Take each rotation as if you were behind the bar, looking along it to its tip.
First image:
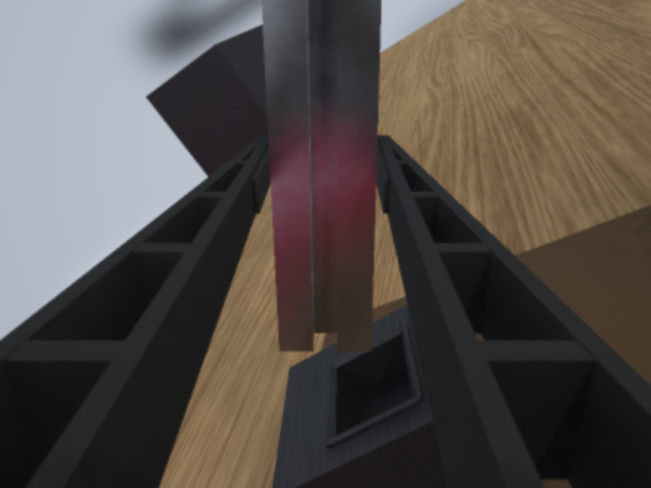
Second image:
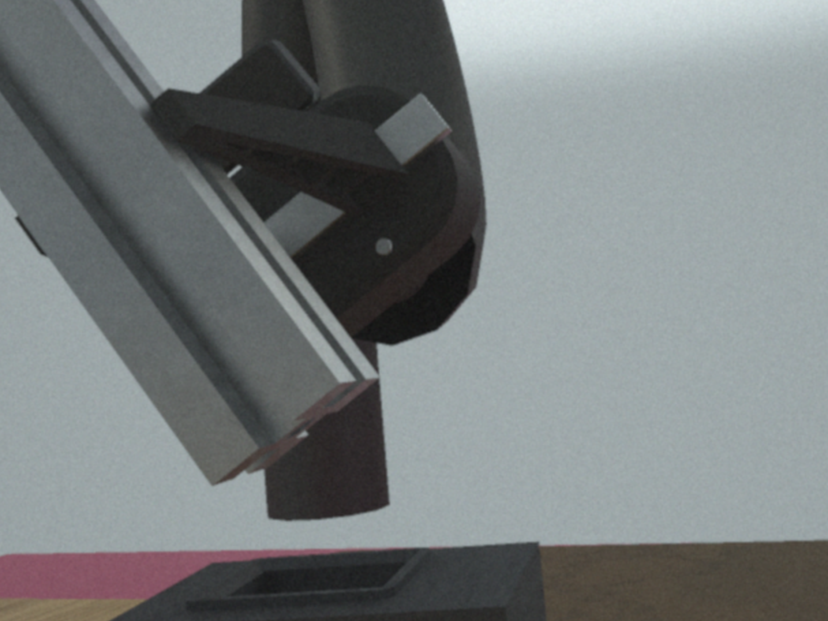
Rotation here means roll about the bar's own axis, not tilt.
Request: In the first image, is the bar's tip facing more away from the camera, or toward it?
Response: away
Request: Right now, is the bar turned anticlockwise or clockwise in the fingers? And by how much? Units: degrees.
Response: 0°
